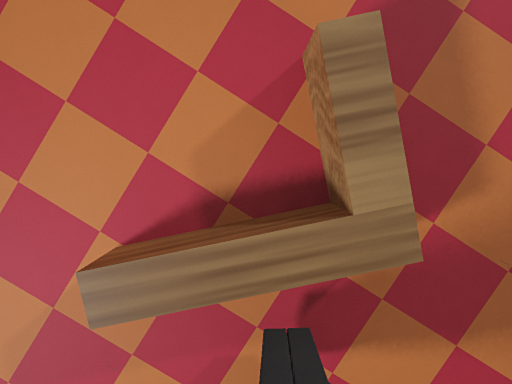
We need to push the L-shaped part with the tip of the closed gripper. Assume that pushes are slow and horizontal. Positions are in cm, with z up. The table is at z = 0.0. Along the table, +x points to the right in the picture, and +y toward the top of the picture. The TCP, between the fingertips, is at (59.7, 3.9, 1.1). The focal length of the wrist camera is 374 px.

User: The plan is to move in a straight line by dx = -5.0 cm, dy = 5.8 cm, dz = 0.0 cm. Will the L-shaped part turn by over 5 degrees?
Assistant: Yes

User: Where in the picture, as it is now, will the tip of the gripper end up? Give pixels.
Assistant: (133, 180)
